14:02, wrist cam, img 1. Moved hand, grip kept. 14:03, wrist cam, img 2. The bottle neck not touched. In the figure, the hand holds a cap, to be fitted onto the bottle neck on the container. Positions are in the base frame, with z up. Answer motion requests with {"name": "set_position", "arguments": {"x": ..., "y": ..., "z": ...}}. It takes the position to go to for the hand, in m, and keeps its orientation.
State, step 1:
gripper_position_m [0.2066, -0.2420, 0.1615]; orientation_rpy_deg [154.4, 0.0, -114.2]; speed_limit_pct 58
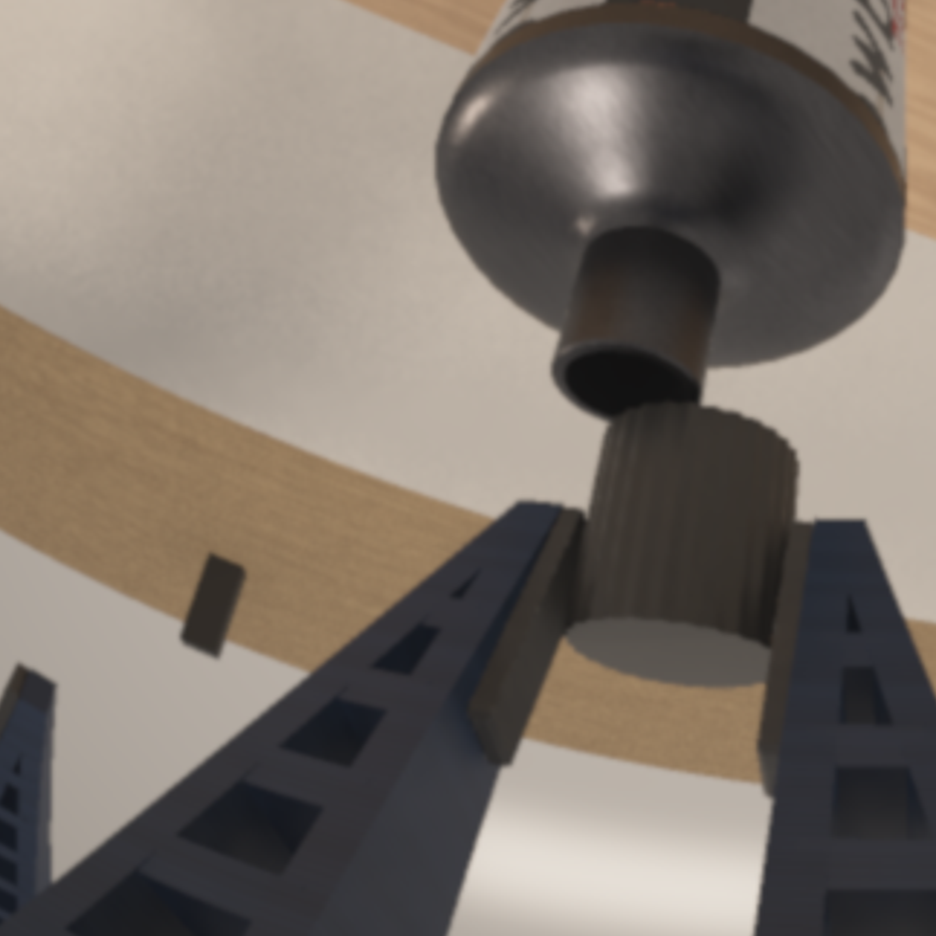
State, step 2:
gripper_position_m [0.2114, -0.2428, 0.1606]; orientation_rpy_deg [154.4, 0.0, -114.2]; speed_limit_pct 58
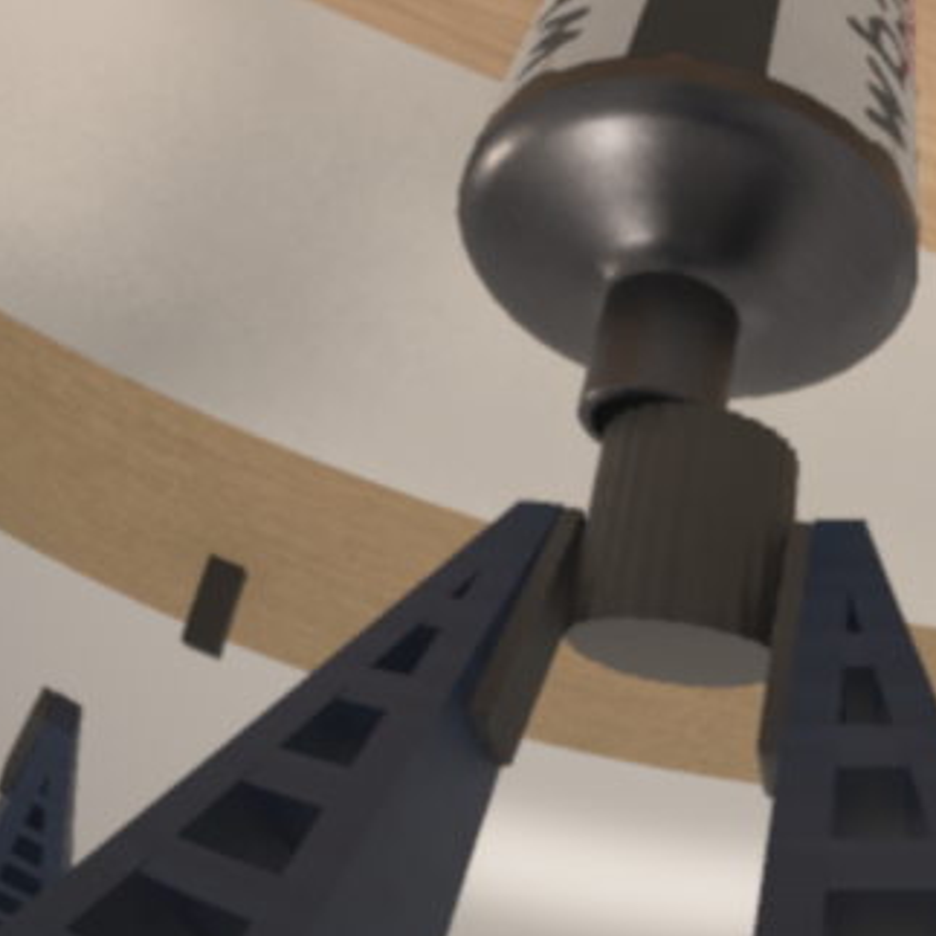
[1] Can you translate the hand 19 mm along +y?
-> {"name": "set_position", "arguments": {"x": 0.2114, "y": -0.2238, "z": 0.1606}}
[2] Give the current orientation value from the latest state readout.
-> [154.4, 0.0, -114.2]
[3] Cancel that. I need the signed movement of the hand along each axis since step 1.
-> [0.0048, -0.0008, -0.0009]
